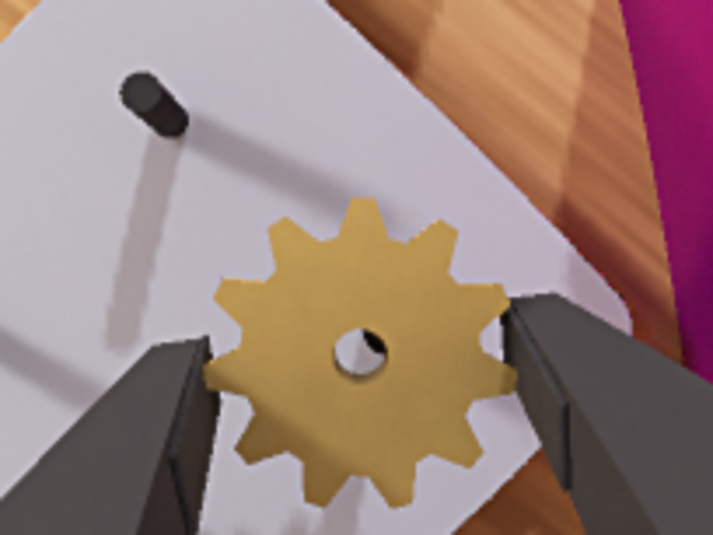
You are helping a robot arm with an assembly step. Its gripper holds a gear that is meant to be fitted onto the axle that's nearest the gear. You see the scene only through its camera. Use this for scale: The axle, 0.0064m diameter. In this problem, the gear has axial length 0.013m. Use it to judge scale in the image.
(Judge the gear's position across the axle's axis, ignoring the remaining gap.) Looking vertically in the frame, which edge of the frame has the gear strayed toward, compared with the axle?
The bottom edge
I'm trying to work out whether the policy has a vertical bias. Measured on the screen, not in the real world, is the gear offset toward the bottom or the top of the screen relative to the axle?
Bottom
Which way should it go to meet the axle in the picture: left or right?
Right
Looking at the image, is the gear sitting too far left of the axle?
Yes
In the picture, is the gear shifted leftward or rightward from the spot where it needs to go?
It's shifted leftward.
